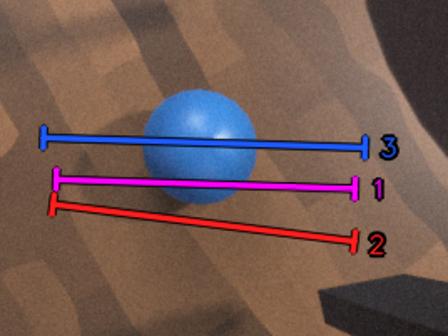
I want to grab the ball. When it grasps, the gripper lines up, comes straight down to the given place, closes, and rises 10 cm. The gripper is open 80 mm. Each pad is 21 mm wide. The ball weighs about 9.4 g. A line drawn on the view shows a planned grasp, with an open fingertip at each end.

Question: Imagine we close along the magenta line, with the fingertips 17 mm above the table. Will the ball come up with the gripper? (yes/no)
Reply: yes
